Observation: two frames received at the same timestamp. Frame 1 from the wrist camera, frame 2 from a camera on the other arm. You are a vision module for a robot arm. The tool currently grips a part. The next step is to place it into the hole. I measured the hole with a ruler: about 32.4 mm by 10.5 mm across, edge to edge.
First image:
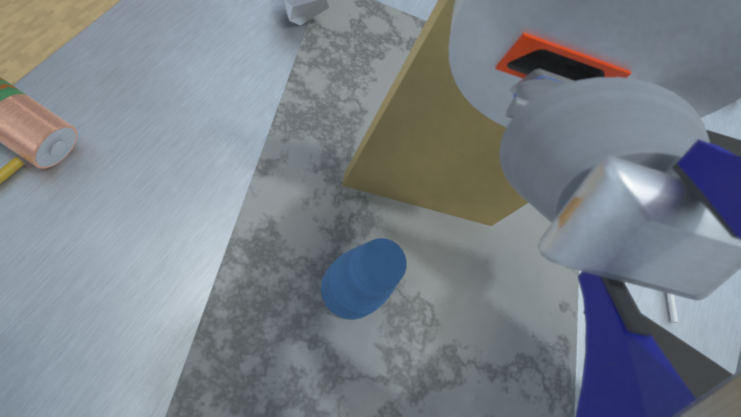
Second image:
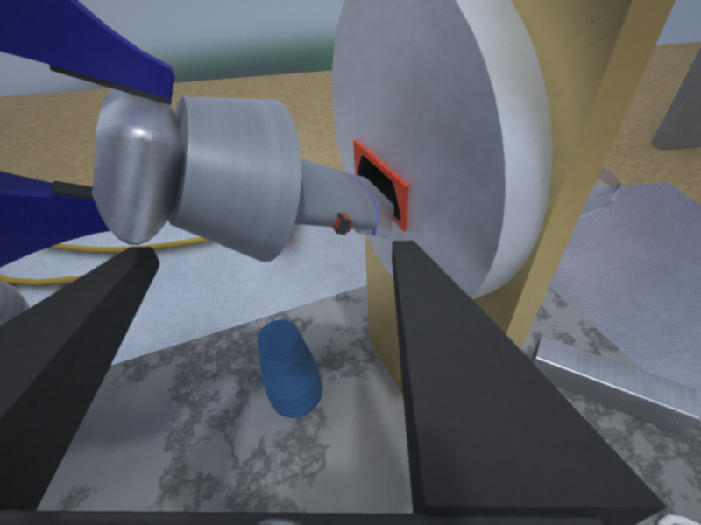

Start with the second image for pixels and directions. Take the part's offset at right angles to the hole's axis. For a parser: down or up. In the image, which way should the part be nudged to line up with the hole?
up

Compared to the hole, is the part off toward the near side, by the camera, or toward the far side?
Toward the far side, 1.1 mm.

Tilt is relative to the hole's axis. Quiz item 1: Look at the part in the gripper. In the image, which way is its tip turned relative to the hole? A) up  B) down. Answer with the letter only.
B

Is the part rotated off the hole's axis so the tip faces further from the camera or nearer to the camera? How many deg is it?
further, 17°

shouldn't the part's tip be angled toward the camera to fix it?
yes

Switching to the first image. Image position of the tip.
(557, 90)

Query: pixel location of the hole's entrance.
(561, 71)

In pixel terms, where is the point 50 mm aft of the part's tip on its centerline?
(616, 175)

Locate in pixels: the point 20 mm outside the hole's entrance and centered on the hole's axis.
(561, 122)

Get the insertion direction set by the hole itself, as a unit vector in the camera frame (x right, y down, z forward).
[0.16, -0.90, 0.40]

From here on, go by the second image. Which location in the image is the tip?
(374, 203)

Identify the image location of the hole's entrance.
(376, 183)

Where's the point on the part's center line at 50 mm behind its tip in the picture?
(231, 172)

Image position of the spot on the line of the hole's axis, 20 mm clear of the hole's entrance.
(323, 198)

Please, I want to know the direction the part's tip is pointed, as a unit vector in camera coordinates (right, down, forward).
[0.83, 0.07, 0.55]

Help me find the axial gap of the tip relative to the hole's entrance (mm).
2.4 mm

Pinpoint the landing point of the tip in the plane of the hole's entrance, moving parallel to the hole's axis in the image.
(380, 201)

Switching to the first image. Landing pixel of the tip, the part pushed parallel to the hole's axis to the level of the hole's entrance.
(557, 84)

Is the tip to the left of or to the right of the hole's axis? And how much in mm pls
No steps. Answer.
left, 1.3 mm

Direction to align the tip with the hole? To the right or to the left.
right

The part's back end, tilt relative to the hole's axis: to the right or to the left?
right

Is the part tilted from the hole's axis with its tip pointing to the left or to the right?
left
